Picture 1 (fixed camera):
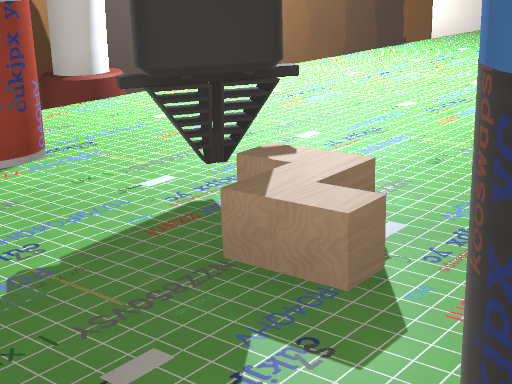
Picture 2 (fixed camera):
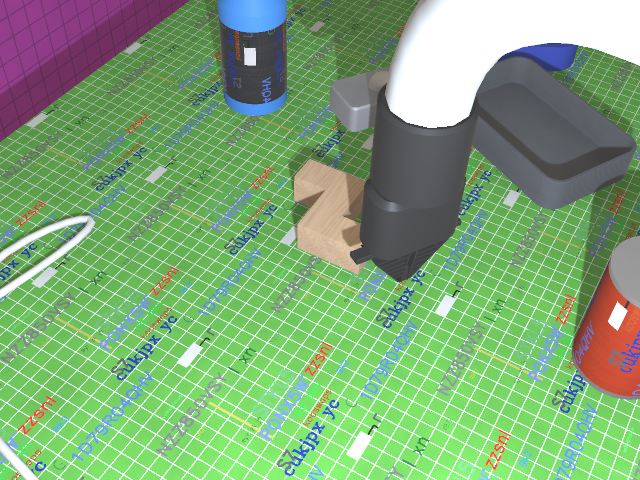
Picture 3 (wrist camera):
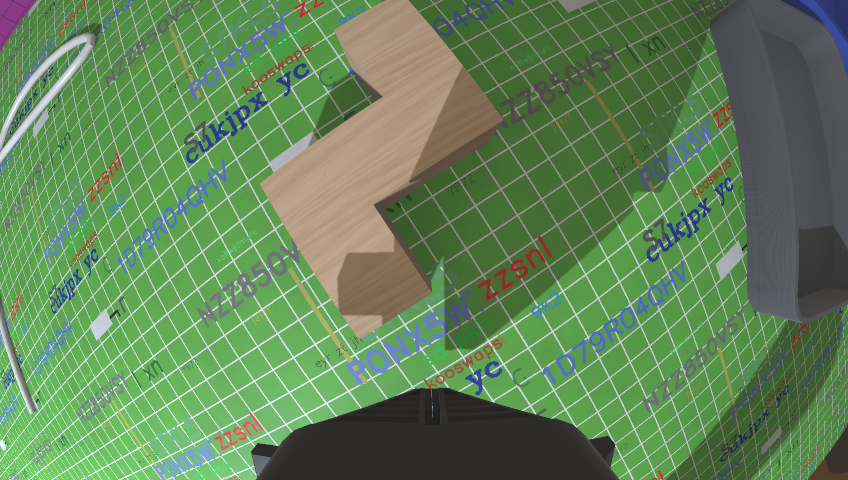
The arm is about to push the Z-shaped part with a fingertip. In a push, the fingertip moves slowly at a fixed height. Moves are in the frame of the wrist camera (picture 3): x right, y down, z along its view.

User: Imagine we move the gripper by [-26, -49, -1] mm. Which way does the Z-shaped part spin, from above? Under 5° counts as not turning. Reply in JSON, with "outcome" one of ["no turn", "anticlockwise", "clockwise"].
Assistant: {"outcome": "clockwise"}
